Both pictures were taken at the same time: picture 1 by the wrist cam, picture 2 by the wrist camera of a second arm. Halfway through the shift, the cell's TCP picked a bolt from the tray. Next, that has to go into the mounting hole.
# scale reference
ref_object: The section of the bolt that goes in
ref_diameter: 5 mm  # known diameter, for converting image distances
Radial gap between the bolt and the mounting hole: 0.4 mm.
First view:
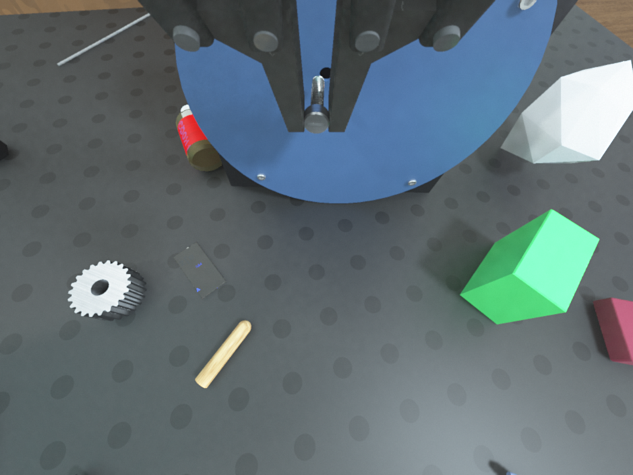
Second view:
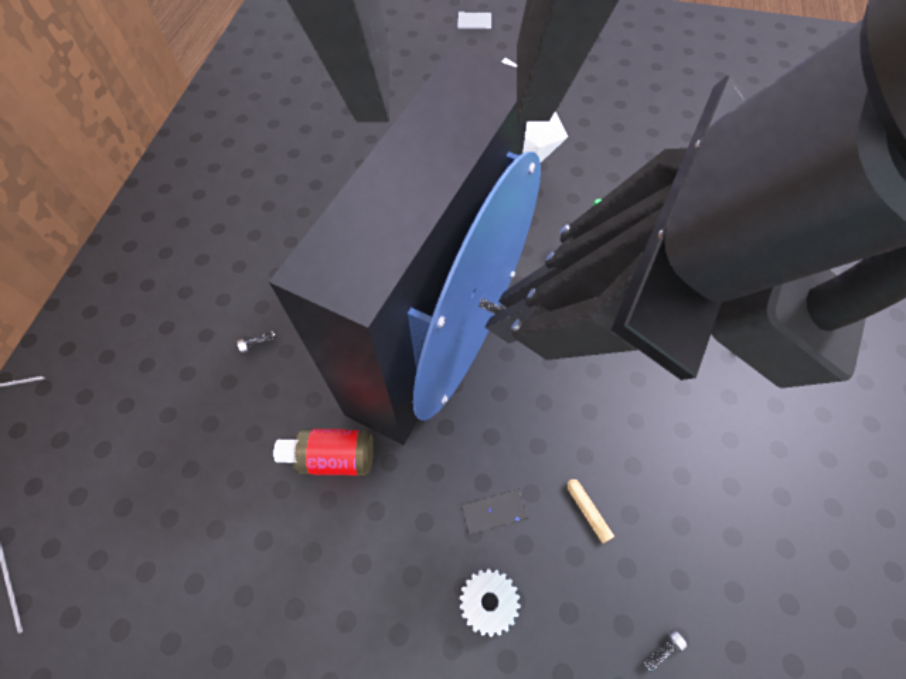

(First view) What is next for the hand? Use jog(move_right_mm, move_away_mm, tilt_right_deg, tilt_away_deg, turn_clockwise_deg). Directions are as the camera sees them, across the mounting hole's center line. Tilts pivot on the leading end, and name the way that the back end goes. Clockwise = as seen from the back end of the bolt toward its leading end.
jog(3.3, 0.6, 2, -1, 0)
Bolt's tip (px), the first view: x=318, y=81
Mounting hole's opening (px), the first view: x=326, y=74
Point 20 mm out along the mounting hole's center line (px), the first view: x=327, y=107
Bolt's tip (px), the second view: x=480, y=302
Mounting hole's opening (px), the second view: x=473, y=293
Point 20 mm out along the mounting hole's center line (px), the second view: x=510, y=308
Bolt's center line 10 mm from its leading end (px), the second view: x=498, y=310
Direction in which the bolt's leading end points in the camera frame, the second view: [-0.88, -0.44, 0.20]
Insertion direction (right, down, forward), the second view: [-0.89, -0.40, 0.20]
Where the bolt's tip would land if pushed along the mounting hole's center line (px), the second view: x=470, y=298
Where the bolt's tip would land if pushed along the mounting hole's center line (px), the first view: x=318, y=73
